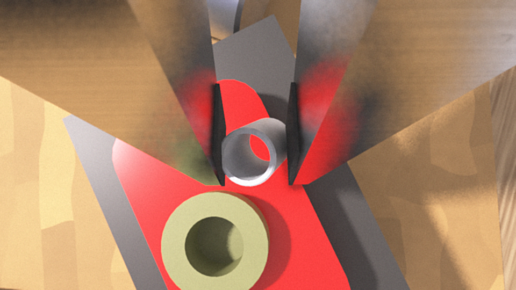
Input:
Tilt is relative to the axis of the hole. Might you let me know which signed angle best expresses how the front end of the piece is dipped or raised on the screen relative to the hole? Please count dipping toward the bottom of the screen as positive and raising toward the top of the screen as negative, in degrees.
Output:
-12°

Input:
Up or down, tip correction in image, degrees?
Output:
Down 12°

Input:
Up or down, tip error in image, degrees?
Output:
Up 12°

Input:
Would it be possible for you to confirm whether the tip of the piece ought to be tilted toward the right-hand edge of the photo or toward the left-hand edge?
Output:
It ought to be tilted toward the left-hand edge.

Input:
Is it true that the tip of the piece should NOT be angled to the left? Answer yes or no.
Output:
no

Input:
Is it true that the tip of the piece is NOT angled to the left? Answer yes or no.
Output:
yes

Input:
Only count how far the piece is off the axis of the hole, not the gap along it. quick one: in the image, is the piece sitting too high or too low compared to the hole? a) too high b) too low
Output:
a

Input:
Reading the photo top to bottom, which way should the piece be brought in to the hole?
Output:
Toward the bottom

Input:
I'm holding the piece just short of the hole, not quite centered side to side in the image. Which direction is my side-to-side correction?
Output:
Leftward.

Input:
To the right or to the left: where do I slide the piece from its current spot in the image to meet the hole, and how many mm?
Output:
To the left, 15.8 mm

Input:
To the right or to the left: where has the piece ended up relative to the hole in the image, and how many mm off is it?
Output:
To the right, 15.8 mm
